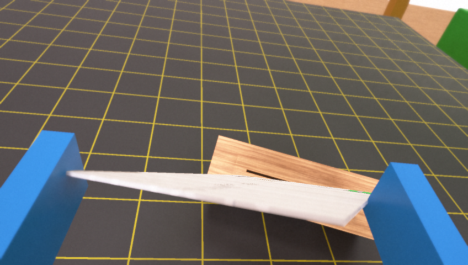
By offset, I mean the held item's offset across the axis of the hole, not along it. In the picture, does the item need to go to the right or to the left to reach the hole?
It needs to go to the right.
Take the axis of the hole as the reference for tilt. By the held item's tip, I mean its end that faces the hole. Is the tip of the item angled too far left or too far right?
Too far right
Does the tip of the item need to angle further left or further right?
Further left
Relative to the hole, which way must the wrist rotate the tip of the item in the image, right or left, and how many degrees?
Left, 24 degrees
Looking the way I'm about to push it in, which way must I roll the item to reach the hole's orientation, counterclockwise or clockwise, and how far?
Clockwise, 9°.
